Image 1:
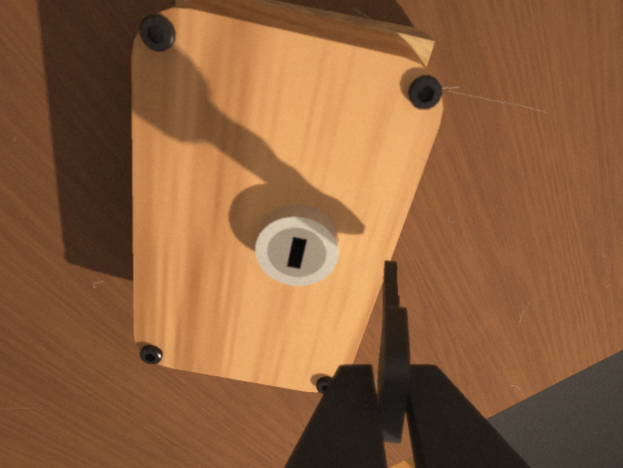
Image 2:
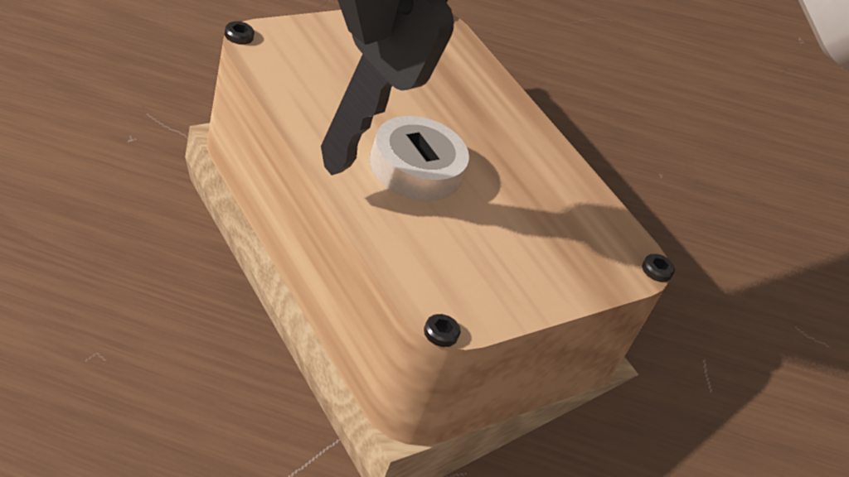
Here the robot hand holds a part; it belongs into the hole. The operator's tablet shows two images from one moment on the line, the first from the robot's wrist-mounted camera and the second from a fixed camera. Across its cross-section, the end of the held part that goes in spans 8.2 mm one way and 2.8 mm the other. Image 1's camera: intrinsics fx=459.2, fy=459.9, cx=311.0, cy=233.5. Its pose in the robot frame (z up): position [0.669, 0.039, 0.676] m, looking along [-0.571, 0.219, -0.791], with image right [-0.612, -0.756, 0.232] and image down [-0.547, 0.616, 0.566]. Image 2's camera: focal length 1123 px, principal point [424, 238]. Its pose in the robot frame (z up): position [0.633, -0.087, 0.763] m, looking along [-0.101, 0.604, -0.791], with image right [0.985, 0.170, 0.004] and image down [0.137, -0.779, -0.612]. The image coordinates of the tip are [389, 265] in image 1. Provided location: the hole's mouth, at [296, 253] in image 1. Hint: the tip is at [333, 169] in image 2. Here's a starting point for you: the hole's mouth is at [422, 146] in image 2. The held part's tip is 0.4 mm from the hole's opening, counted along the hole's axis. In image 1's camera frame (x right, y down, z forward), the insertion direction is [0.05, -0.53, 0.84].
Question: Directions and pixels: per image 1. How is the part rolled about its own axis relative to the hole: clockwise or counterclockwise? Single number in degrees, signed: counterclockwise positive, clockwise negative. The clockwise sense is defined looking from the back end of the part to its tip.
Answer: 11
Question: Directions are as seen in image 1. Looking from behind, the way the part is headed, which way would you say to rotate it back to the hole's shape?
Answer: Clockwise.
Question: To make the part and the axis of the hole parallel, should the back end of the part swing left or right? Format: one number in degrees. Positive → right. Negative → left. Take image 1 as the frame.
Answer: 5
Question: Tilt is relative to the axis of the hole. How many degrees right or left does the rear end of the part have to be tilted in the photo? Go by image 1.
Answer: 5° right.
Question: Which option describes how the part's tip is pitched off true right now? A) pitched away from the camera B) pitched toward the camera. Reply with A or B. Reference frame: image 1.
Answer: A
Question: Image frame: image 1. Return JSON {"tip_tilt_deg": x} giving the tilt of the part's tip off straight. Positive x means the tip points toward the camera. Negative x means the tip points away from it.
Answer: {"tip_tilt_deg": -6}
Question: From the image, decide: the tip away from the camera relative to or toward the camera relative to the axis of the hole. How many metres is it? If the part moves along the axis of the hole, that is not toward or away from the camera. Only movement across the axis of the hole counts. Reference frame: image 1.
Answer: away, 0.0036 m
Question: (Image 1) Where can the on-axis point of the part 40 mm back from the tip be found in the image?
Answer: [392, 389]
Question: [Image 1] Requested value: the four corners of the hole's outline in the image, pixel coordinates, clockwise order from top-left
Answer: [293, 236], [307, 239], [300, 269], [286, 266]
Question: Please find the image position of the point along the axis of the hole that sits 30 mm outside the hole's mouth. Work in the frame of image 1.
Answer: [284, 346]
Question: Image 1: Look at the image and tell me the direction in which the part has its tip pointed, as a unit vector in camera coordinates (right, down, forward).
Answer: [0.14, -0.44, 0.89]
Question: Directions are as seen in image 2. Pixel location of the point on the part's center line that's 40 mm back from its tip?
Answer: [409, 8]
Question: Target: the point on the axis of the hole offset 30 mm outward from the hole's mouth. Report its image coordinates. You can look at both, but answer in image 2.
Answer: [462, 27]
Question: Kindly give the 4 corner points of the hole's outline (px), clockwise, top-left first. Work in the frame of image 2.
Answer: [405, 134], [419, 132], [440, 159], [426, 162]
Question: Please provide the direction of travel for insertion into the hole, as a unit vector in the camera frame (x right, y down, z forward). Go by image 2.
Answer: [-0.25, 0.70, 0.67]
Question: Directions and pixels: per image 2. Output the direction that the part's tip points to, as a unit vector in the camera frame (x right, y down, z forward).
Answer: [-0.38, 0.66, 0.65]
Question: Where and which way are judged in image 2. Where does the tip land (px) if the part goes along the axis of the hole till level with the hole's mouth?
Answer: [332, 171]
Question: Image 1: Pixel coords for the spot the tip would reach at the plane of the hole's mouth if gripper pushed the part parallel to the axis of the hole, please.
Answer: [389, 264]
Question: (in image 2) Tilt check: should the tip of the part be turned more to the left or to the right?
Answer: right
